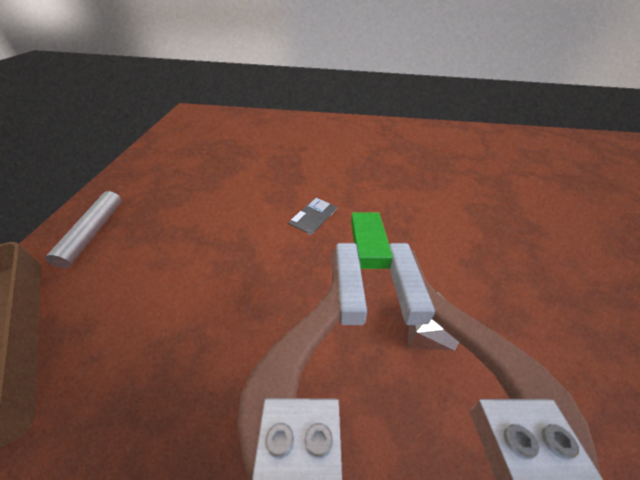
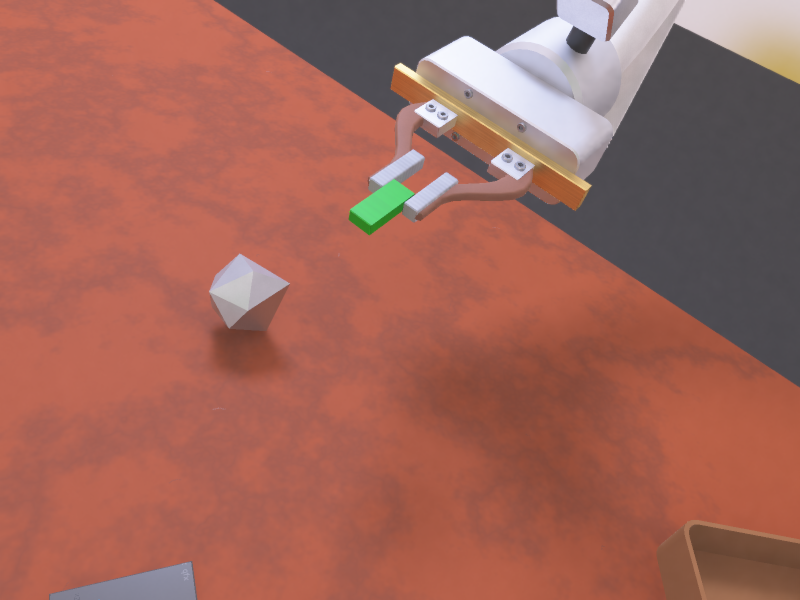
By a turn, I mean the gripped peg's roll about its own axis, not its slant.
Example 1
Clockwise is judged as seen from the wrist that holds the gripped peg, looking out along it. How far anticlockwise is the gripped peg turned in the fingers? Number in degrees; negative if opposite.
-0.5
